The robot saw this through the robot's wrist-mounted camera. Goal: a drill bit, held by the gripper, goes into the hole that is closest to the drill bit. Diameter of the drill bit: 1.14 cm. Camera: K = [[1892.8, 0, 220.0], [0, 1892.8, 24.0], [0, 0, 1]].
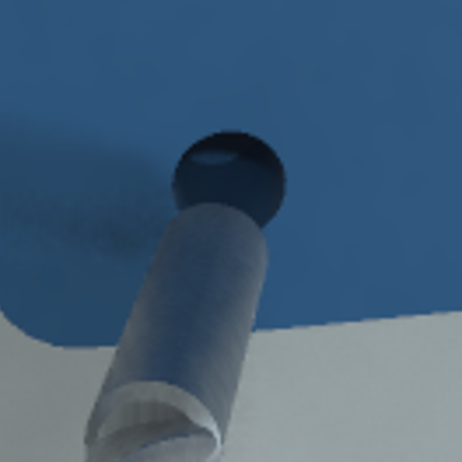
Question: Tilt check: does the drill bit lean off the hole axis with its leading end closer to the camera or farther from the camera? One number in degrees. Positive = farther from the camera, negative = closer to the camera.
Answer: +2.6
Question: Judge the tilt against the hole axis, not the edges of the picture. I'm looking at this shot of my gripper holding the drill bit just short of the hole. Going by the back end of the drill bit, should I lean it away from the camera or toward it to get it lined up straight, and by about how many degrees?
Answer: Away from the camera, 2.6°
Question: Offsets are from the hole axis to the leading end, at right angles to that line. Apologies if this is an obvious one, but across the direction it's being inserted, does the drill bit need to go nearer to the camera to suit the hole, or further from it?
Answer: nearer
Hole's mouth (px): (229, 185)
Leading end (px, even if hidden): (214, 250)
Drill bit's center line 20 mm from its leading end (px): (190, 328)
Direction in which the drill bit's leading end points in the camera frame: [0.11, -0.25, 0.96]
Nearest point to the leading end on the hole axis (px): (234, 208)
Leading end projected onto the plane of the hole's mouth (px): (209, 226)
